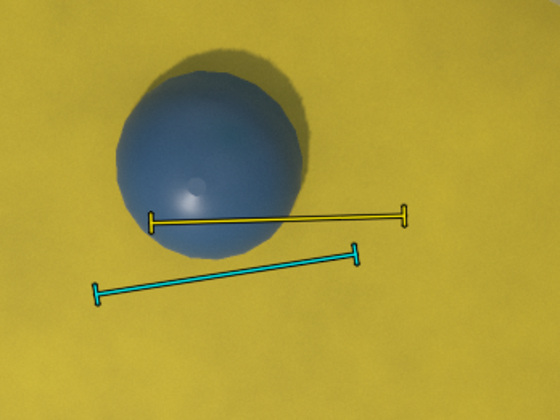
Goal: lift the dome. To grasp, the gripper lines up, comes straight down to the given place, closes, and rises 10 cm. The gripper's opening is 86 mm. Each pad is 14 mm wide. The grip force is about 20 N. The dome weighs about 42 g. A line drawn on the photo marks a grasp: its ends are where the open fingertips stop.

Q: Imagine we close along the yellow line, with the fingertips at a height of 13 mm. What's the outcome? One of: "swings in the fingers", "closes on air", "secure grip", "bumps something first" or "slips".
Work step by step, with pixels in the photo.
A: Open fingertips: [151, 223] and [404, 215]
Way in: a finger hits the dome at [140, 208].
Answer: bumps something first
